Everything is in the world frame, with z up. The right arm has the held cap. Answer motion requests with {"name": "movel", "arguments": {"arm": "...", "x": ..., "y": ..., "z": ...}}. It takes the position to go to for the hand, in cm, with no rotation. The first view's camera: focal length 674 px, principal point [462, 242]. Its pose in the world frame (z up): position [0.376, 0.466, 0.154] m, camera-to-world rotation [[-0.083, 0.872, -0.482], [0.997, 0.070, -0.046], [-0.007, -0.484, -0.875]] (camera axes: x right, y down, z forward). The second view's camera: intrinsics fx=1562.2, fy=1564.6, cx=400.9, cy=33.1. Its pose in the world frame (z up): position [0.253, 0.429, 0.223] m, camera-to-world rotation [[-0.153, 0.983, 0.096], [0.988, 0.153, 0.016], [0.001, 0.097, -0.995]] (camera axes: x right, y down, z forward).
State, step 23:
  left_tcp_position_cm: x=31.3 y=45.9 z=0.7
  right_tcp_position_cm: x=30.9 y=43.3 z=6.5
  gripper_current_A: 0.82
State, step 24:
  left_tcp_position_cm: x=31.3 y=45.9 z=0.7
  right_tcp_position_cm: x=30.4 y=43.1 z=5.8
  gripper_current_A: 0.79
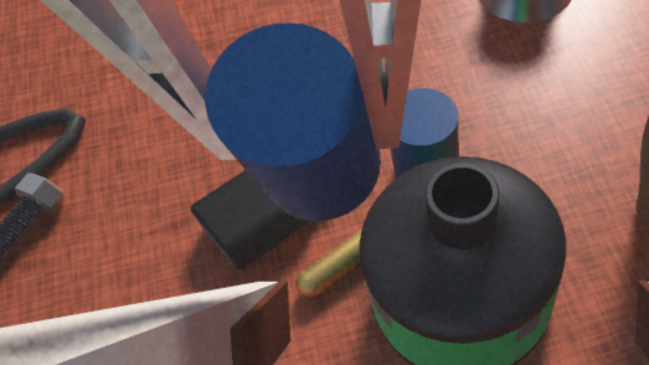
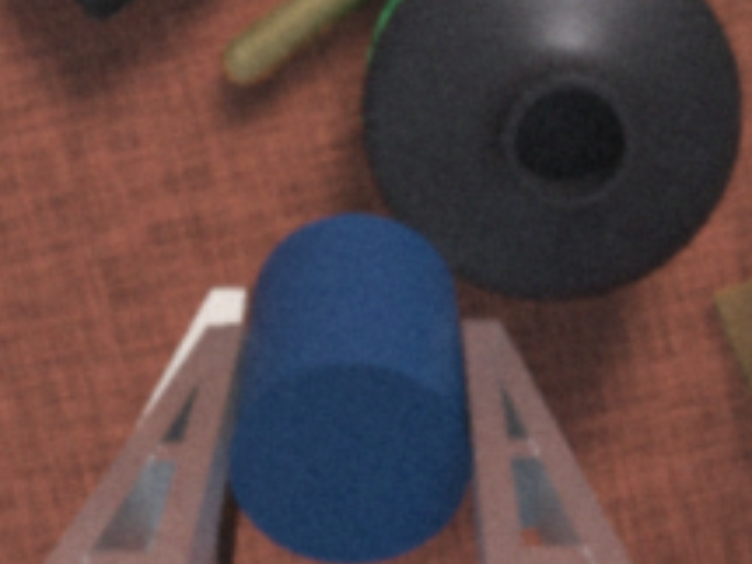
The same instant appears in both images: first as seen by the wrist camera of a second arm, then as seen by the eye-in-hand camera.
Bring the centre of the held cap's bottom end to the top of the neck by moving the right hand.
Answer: {"name": "movel", "arguments": {"arm": "right", "x": 28.7, "y": 45.7, "z": 2.5}}
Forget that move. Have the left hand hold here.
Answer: {"name": "movel", "arguments": {"arm": "left", "x": 31.3, "y": 45.9, "z": 0.7}}
